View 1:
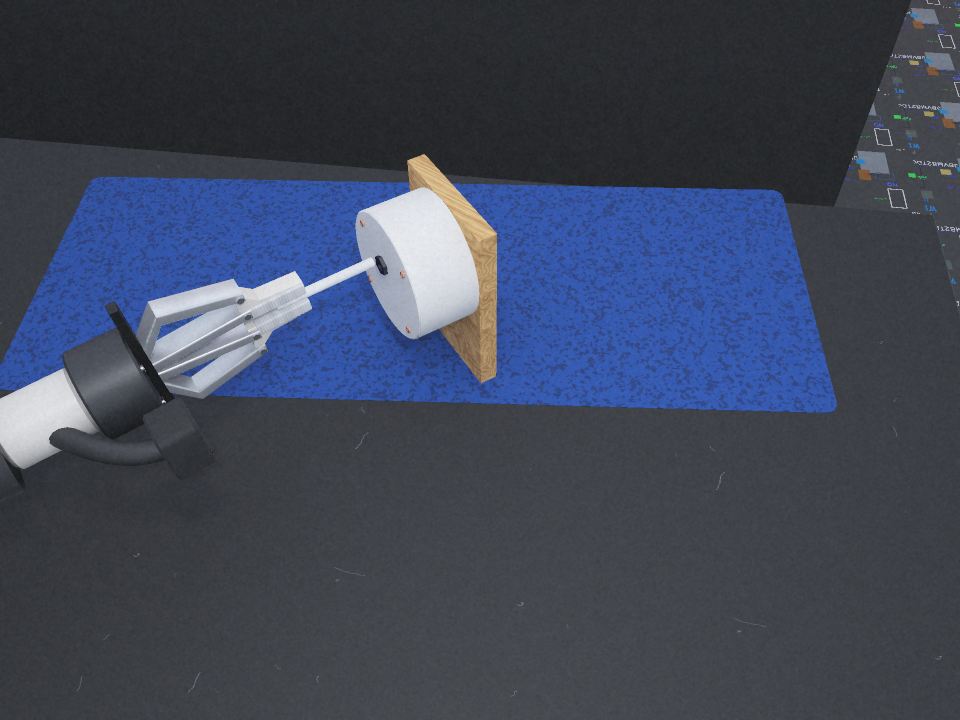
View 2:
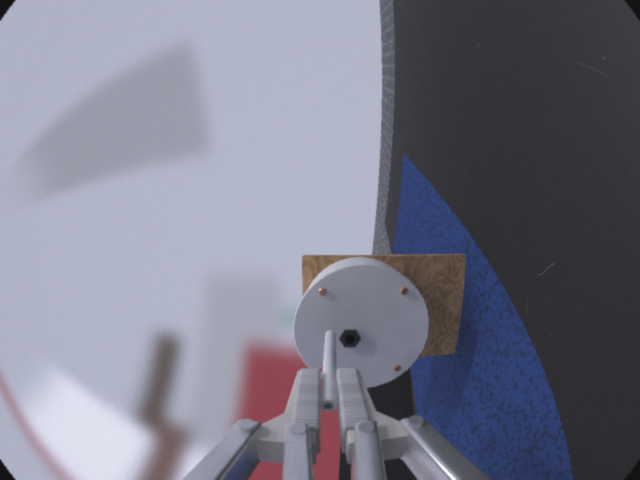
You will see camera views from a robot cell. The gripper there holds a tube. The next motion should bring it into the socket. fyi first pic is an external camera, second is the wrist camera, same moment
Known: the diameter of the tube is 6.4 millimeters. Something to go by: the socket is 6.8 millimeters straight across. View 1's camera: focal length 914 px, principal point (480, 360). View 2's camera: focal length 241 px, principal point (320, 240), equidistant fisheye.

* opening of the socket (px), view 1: (379, 266)
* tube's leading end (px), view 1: (372, 261)
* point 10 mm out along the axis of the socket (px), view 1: (366, 271)
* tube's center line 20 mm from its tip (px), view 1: (345, 274)
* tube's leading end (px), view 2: (330, 334)
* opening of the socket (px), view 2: (350, 339)
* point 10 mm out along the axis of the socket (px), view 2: (350, 346)
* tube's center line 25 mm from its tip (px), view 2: (330, 353)
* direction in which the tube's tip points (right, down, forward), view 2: [0.05, -0.02, 1.00]
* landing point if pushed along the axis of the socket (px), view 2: (331, 330)
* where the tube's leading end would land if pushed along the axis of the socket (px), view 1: (382, 257)
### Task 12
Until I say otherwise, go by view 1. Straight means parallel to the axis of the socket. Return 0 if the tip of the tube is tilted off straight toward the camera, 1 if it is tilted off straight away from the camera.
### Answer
0
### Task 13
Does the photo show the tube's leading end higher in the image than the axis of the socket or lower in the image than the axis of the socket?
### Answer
higher
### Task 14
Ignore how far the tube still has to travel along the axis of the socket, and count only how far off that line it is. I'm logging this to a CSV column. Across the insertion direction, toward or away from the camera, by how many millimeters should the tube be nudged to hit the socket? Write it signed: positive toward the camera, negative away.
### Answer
-13.1
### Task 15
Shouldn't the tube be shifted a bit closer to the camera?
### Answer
No
